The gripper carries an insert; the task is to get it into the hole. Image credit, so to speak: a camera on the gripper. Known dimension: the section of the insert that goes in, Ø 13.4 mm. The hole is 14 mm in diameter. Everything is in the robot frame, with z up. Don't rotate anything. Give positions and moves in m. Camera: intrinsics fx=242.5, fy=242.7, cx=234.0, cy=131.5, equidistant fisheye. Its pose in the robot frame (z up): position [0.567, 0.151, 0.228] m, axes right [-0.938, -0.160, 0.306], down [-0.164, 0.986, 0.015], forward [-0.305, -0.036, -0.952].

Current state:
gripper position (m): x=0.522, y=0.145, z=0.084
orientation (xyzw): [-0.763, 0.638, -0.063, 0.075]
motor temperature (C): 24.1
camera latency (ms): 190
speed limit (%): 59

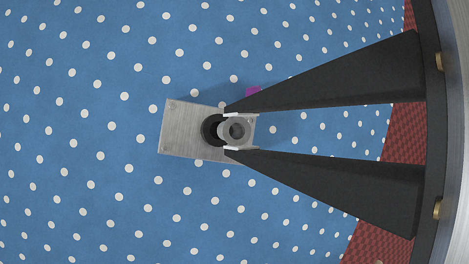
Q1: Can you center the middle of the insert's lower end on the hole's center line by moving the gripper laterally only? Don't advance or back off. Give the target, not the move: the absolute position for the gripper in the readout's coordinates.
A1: x=0.522, y=0.145, z=0.084
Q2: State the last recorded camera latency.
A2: 190 ms
